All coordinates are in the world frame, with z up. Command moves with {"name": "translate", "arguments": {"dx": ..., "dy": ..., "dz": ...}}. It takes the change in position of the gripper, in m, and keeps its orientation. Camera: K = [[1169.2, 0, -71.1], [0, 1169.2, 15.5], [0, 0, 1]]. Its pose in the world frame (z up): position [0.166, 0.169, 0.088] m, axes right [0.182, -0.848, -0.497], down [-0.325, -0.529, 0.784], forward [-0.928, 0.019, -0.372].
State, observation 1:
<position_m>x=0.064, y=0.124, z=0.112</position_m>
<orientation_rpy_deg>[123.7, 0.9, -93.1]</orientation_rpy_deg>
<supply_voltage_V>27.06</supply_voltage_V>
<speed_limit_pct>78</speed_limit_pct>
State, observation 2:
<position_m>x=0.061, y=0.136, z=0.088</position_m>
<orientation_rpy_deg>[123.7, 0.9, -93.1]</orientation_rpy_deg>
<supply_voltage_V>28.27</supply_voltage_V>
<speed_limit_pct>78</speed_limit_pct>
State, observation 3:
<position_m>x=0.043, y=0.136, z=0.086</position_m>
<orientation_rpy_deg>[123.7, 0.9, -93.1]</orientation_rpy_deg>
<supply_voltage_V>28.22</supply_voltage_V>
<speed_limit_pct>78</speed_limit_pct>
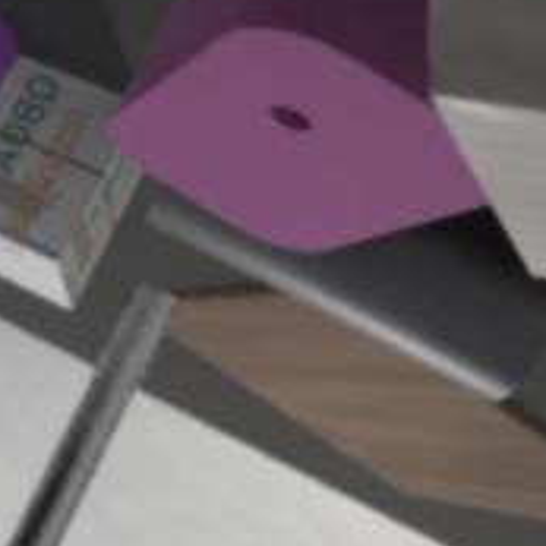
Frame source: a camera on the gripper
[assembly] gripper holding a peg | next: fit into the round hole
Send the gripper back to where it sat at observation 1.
{"name": "translate", "arguments": {"dx": 0.021, "dy": -0.012, "dz": 0.026}}

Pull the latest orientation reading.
[123.7, 0.9, -93.1]
